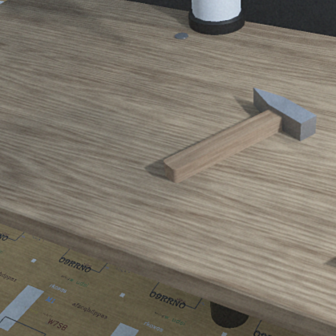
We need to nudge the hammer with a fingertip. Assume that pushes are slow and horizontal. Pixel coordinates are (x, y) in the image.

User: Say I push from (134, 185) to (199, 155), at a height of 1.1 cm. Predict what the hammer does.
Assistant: It slides along with almost no turn.
